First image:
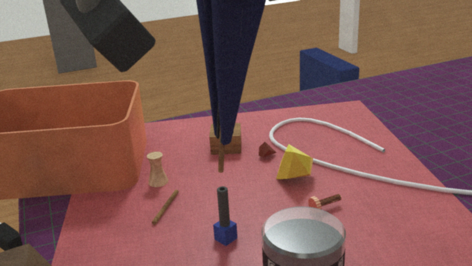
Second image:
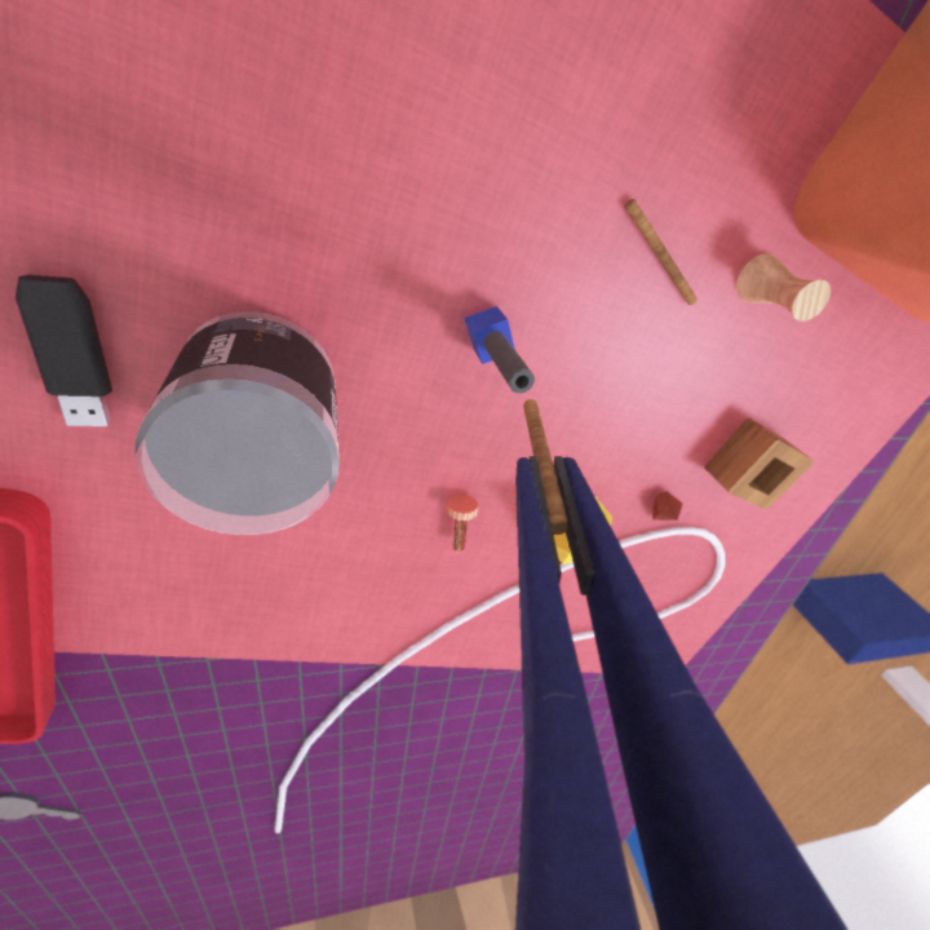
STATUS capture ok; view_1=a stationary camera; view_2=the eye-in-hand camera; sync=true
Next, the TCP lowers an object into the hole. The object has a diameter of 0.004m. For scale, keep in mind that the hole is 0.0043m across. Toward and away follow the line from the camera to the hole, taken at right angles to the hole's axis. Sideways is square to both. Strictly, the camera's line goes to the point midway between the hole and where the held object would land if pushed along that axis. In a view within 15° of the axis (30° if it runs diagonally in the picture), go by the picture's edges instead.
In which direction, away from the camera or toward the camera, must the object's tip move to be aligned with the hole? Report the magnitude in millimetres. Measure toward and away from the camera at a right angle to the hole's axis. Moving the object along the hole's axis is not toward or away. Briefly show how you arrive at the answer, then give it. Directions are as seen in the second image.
The second image: tip at (530, 404), hole at (522, 382)
The first image: tip at (220, 171), hole at (222, 188)
Let g be the gap along the axis, d the offset away from the second image's camera, and s the offset to the right in the second image
s ≈ -1.8 mm
In the second image it looks 6.4 mm out along the axis: 0.53 g + 0.85 d + 0.01 s = 6.4
In the first image it looks 12.7 mm out along the axis: 0.85 g + 0.45 d + 0.27 s = 12.7
Solving: g = 17.2 mm, d = -3.2 mm
=> Away, 3.2 mm

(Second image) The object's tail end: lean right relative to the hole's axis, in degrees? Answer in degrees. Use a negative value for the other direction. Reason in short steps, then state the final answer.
Tip at (530, 404)
50 mm back along its center line: (558, 526)
If it were straight, that would be at (607, 520)
The difference has a component of 43.4 px left
At about 4.98 px/mm, that's 43.4 / 4.98 = 8.7 mm
Its tail end leans asin(8.7 / 50) = 10° that way, so its tip points right
=> -10

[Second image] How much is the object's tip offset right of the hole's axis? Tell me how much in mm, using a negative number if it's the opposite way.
-1.8
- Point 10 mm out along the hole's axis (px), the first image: (221, 177)
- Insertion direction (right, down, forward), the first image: [0.05, 0.90, 0.43]
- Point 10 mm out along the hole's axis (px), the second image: (532, 397)
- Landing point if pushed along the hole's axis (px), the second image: (512, 377)
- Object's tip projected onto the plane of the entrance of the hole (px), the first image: (222, 191)

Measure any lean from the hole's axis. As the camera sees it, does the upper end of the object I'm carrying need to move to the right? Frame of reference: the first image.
No

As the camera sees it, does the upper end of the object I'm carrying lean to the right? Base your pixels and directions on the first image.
Yes
